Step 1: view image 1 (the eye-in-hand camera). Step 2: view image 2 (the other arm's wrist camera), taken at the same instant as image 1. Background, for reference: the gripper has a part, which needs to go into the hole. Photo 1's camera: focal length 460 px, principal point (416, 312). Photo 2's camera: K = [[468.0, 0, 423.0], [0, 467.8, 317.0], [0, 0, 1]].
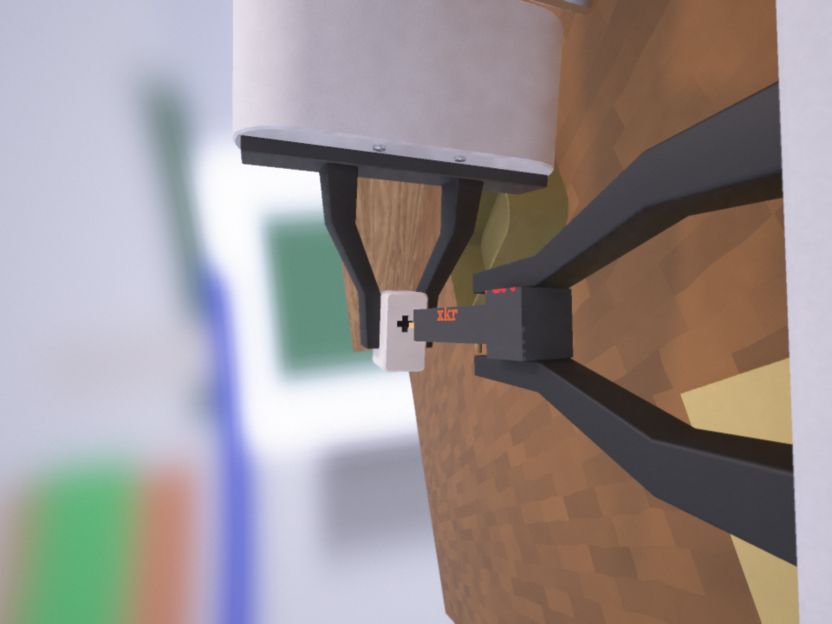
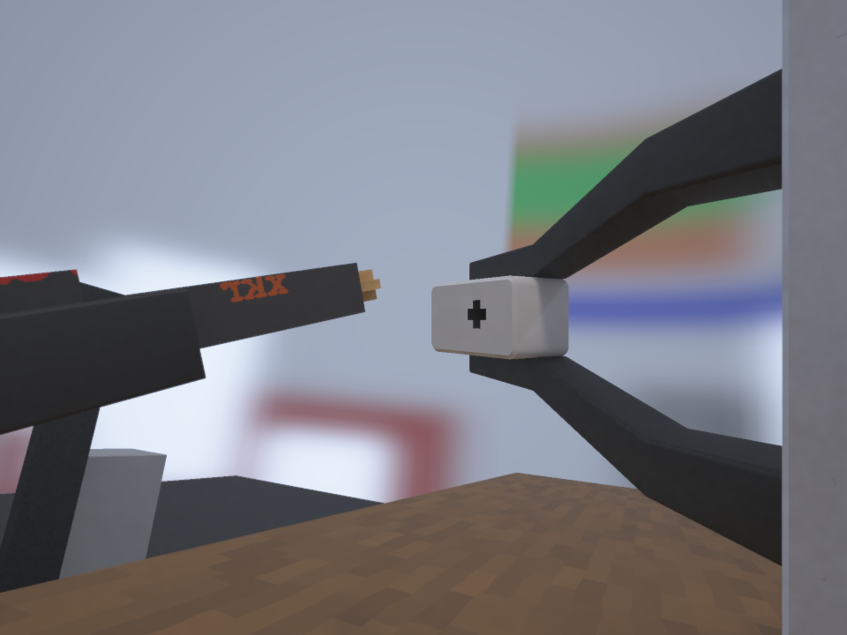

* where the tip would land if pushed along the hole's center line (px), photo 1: (391, 316)
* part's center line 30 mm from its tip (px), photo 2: (224, 311)

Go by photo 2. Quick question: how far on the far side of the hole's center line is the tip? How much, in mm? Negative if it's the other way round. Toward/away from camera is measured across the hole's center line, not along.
-3
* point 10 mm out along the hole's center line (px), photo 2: (443, 314)
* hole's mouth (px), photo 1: (405, 323)
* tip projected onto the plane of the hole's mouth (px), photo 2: (484, 289)
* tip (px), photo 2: (372, 284)
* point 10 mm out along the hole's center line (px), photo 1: (412, 326)
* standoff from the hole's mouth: 30 mm

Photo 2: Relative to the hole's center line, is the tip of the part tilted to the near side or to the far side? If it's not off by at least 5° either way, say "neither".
far side

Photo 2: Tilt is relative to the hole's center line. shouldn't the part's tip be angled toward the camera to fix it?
yes
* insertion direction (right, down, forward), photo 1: [-0.34, -0.09, 0.94]
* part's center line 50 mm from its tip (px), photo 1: (513, 323)
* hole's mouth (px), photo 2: (476, 314)

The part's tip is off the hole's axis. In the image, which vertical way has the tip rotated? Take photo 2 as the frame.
Up

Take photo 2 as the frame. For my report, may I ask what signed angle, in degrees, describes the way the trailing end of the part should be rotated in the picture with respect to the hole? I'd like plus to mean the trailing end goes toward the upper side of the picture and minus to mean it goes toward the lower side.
+10.8°

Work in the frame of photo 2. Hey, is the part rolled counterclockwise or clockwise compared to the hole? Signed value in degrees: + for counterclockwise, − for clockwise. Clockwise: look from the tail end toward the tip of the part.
0.0
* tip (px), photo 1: (416, 325)

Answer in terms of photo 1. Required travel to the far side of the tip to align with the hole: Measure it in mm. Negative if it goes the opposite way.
7

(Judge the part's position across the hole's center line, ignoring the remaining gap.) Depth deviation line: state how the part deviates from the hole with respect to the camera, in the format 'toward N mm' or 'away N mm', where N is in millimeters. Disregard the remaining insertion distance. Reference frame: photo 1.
toward 7 mm

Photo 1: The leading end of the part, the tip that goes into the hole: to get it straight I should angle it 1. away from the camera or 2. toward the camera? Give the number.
1

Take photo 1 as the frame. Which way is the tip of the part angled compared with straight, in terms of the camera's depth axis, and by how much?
Toward the camera, 8.5°
